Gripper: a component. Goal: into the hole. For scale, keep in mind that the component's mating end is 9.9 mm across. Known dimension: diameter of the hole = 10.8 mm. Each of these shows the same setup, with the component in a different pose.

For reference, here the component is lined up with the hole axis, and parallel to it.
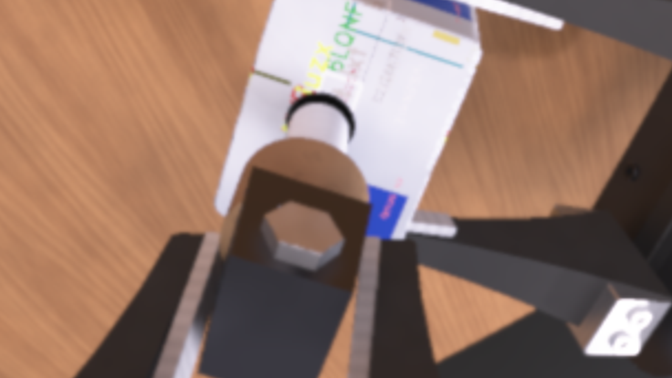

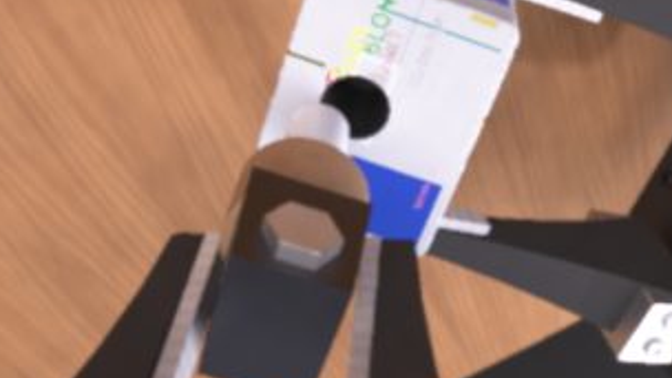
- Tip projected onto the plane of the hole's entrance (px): (320, 124)
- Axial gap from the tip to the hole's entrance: 1.8 mm
